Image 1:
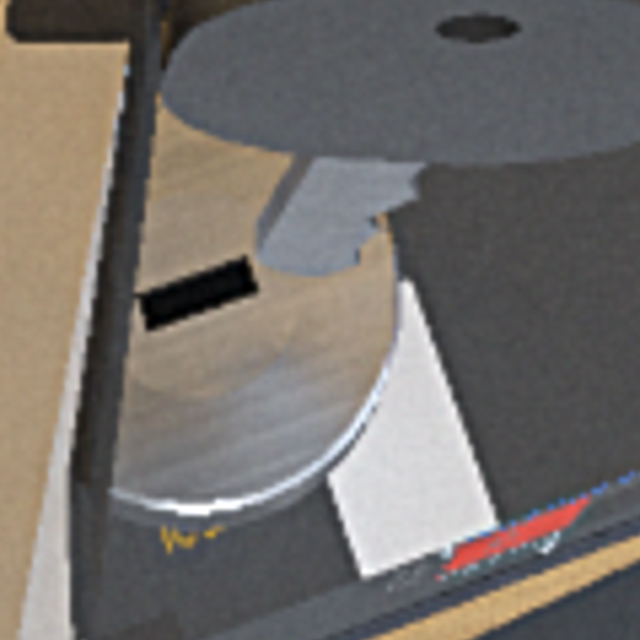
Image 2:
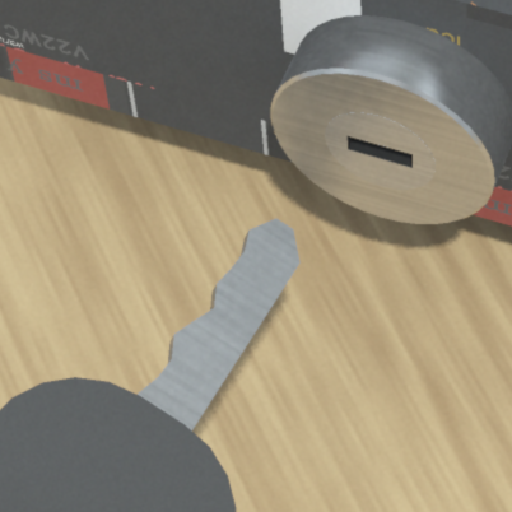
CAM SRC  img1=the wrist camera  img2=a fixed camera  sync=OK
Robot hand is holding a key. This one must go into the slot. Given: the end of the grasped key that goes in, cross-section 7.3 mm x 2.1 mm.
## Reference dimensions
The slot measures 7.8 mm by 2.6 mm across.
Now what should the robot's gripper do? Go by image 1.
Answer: Tilt the key's tail end 7 deg left, pivoting on its leading end. Roll it 20 deg counterclockwise, as seen from its tail end. Move the key 6.4 mm left and 1.0 mm up in the image. Then guide it straight in.
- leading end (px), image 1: [305, 257]
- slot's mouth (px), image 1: [197, 293]
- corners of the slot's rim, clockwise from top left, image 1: [134, 294], [247, 254], [260, 293], [147, 333]
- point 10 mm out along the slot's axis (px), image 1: [200, 258]
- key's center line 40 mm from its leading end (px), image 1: [442, 49]
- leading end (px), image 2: [282, 227]
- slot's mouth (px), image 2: [380, 151]
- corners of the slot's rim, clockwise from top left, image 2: [347, 135], [412, 154], [412, 167], [347, 149]
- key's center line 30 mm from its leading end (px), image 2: [138, 446]
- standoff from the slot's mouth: 15.3 mm
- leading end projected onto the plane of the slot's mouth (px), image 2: [332, 121]
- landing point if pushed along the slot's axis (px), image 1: [294, 311]
